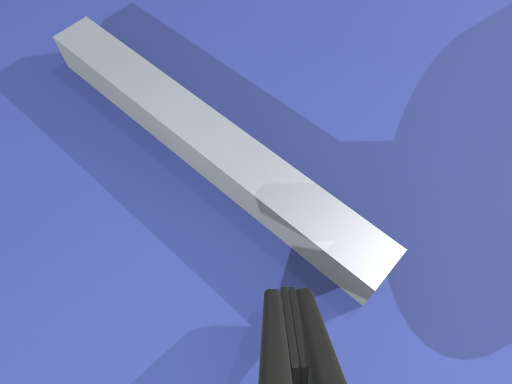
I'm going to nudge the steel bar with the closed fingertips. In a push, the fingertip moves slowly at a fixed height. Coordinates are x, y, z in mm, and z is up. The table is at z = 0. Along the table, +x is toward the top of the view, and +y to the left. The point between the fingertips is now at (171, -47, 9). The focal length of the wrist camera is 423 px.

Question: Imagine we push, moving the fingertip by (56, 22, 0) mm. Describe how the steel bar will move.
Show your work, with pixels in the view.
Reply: The push goes from (287, 301) to (224, 156).
In the view, it goes mostly up.
The center of mass is at (204, 140).
The push's line passes right of the center of mass.
Pushing up, right of the center of mass, turns it counterclockwise.
Answer: It slides, and turns counterclockwise by about 10° (seen from above).
